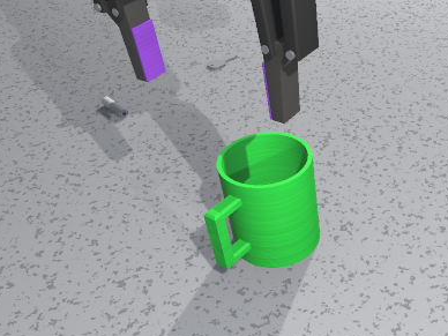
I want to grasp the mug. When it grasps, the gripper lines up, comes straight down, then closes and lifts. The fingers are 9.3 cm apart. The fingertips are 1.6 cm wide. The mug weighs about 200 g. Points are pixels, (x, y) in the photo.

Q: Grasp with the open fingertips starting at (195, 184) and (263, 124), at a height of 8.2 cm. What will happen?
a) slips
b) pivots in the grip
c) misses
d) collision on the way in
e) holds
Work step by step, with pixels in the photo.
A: Way in: clear.
The fingers overlap it by 0.4 cm from their tips.
They meet a corner or a slope.
That's too steep for friction to hold.
Answer: a
